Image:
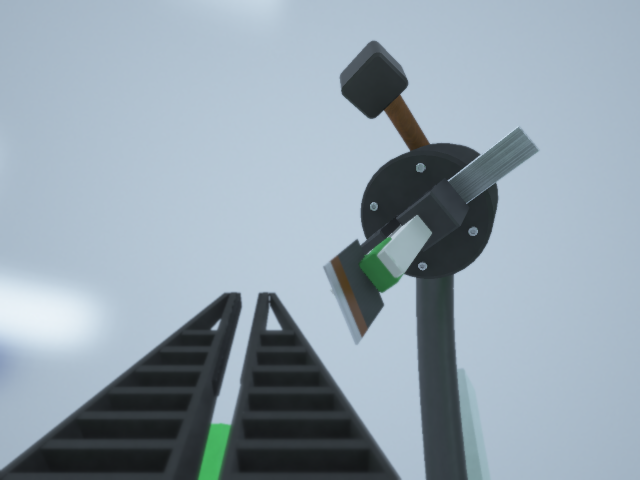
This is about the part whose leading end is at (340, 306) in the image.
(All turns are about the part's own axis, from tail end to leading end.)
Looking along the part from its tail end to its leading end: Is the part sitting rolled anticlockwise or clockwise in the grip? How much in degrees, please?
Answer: 19 degrees anticlockwise
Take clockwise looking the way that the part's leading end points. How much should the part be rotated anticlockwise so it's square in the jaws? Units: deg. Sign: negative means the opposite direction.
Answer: -19
